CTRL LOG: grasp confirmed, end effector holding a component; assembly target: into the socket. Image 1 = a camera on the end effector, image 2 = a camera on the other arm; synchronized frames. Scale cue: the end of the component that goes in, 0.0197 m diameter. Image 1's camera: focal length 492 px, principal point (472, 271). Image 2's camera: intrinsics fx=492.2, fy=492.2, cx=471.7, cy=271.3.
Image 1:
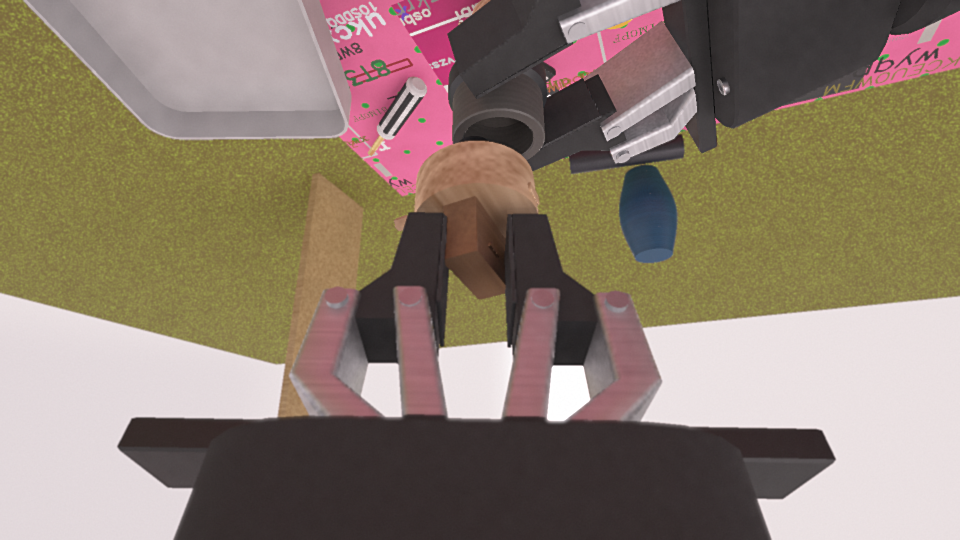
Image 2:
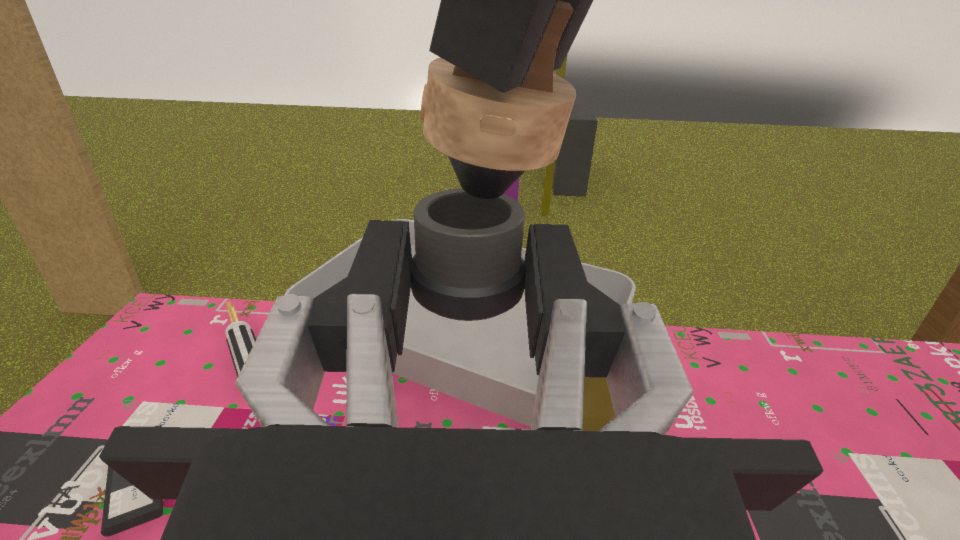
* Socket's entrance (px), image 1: (498, 141)
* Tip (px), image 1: (473, 149)
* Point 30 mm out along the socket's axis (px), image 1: (500, 232)
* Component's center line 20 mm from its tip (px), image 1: (475, 203)
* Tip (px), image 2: (482, 187)
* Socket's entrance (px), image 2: (469, 209)
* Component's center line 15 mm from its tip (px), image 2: (492, 131)
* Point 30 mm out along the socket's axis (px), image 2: (472, 81)
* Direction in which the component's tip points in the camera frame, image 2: [-0.15, 0.78, 0.60]
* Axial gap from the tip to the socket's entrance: 3.0 mm
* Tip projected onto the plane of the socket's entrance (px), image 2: (481, 198)
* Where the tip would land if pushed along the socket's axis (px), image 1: (473, 141)
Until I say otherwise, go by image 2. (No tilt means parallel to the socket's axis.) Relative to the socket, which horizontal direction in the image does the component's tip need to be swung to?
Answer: Right
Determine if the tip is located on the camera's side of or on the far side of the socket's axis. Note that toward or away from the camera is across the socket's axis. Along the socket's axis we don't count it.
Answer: Far side
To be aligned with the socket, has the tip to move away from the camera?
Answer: No
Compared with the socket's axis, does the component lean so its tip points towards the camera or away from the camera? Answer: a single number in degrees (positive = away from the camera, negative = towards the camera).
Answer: 5.2
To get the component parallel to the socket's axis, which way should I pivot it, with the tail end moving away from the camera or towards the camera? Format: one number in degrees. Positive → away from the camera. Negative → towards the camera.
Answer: 5.2
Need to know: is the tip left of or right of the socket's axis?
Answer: Right
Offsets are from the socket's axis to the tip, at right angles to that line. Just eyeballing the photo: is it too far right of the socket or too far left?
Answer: It's too far right.
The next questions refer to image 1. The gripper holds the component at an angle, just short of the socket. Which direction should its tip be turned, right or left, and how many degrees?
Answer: Right, 1.7 degrees
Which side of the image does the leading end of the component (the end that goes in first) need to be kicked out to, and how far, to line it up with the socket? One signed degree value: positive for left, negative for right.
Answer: -1.7°
